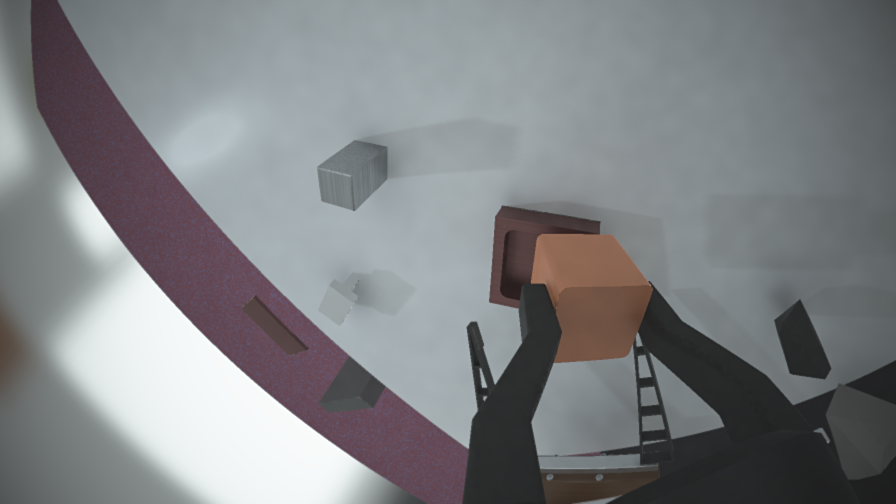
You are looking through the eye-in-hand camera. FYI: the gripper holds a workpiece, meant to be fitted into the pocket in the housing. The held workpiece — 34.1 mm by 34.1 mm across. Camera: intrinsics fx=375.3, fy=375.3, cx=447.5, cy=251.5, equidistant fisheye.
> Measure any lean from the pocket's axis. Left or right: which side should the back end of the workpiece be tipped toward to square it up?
Left
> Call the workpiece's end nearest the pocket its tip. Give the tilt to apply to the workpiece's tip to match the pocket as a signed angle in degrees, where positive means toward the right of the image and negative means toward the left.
+21°
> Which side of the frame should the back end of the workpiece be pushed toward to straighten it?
Left
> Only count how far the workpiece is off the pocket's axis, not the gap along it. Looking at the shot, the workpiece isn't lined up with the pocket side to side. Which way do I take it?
Left
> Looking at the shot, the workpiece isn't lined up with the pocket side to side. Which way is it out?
Right
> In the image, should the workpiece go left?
Yes
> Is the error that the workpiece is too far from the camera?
No
